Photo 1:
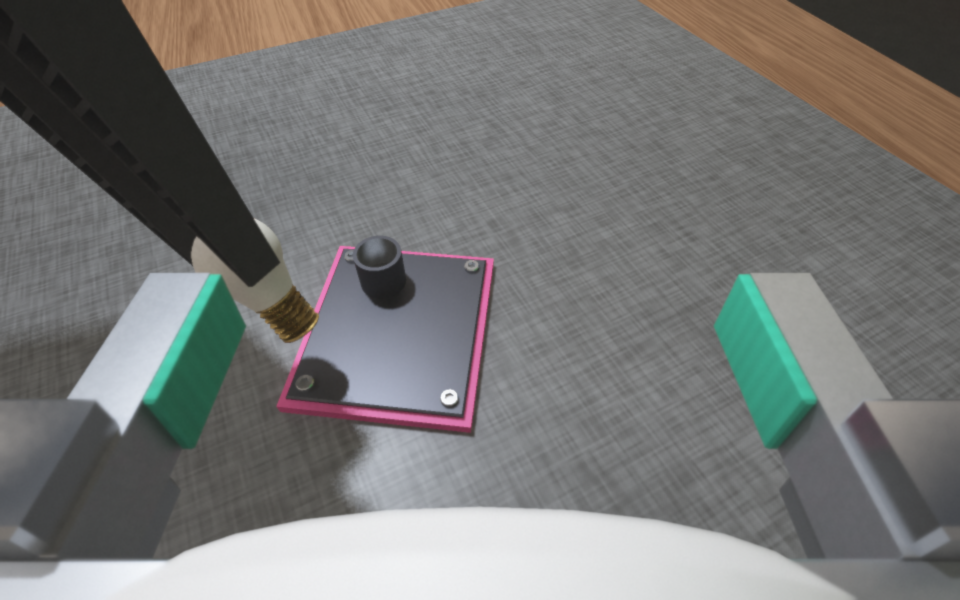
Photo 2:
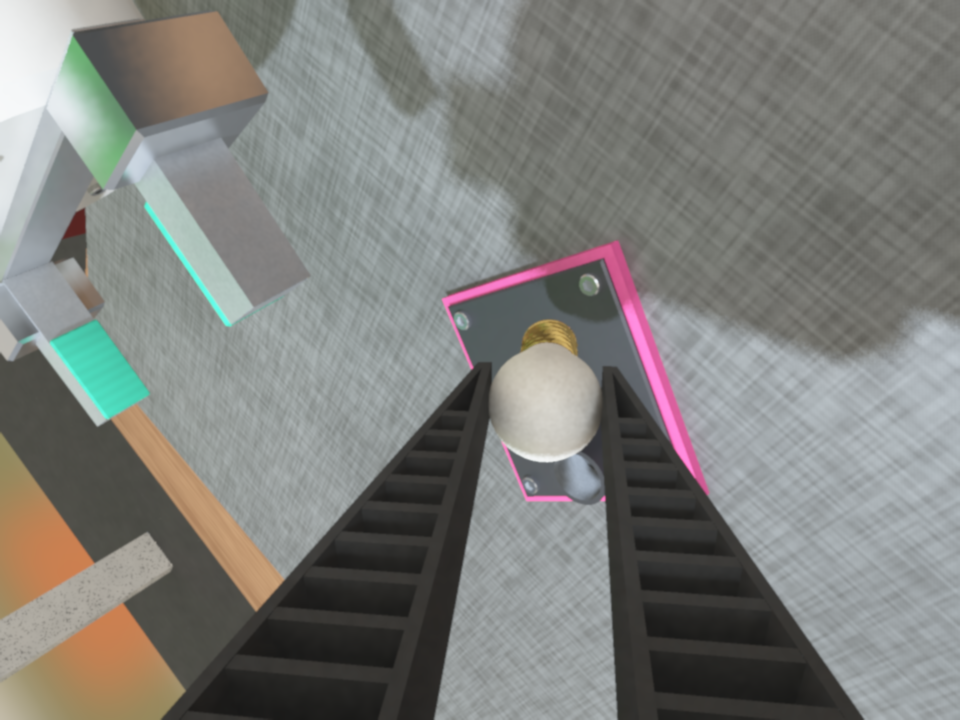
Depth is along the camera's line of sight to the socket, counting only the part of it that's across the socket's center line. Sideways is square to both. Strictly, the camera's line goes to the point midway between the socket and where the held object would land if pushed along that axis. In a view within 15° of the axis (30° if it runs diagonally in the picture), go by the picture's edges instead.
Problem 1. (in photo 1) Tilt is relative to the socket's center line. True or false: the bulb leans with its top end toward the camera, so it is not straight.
False
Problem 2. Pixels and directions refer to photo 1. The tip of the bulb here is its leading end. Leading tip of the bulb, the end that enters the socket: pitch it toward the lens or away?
Away
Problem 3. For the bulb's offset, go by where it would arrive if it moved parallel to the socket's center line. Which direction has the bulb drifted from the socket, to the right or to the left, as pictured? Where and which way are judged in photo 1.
It has drifted to the left.
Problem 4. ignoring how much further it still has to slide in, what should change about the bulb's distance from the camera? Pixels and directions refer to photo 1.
make it farther
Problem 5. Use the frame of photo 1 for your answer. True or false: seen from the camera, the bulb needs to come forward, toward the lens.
False
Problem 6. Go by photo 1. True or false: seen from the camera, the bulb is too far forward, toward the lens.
True
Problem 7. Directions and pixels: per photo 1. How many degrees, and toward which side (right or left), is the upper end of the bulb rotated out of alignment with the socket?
18° to the left
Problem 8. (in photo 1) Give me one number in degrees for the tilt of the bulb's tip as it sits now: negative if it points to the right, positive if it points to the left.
-18°
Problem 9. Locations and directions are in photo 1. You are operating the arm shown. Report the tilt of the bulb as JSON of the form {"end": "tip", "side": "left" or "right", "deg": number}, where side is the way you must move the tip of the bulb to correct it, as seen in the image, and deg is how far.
{"end": "tip", "side": "left", "deg": 18}
